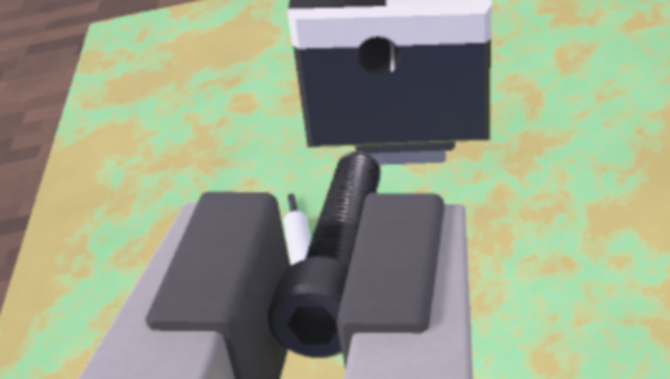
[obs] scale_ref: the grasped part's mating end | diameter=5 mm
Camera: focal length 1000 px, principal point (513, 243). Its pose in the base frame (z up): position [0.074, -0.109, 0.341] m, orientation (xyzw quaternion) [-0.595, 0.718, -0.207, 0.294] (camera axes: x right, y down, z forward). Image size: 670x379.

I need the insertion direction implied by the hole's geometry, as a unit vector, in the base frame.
[0.99, 0.00, -0.12]
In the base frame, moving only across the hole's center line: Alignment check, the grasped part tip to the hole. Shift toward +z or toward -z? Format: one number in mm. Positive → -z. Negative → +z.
1.1
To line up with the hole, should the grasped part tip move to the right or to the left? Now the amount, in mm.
1.9 mm right
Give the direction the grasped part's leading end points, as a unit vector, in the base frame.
[0.95, -0.07, -0.29]
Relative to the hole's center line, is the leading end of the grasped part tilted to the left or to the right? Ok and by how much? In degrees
7° right
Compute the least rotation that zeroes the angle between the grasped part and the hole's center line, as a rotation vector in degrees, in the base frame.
[0, -10, 4]
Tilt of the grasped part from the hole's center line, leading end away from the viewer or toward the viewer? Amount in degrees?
8° away
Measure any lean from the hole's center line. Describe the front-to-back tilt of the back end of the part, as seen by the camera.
Leaning toward the camera
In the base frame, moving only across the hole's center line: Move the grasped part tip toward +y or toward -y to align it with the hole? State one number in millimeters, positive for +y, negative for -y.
-1.7
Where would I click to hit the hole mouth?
(378, 55)
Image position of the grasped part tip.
(359, 170)
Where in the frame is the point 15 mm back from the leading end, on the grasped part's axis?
(337, 244)
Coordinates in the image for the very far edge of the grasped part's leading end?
(358, 190)
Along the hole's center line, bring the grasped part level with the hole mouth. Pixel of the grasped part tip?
(363, 51)
